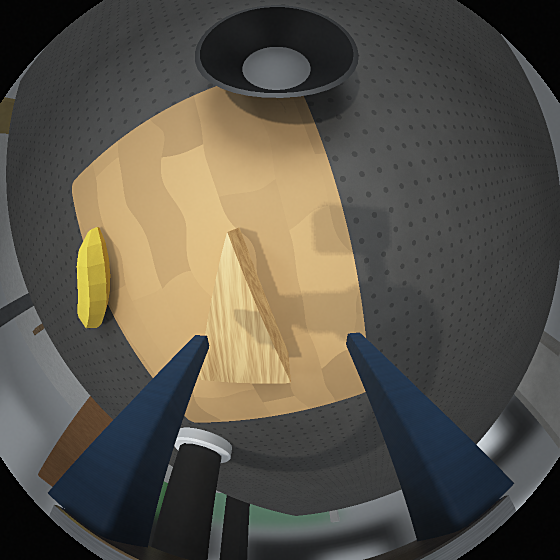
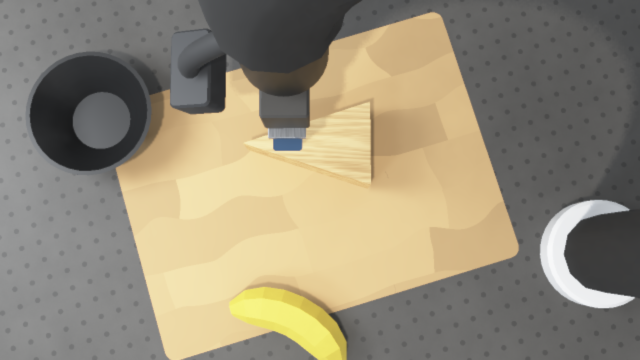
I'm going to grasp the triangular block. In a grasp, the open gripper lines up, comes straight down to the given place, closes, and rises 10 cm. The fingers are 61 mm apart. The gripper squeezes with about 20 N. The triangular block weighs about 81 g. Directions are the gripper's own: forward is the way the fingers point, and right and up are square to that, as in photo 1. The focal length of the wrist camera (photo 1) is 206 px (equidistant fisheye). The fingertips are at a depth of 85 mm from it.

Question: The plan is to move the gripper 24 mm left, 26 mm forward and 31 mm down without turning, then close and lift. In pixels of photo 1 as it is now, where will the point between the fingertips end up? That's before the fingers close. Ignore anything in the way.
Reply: [238, 358]

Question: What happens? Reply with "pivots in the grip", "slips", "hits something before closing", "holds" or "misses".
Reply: misses
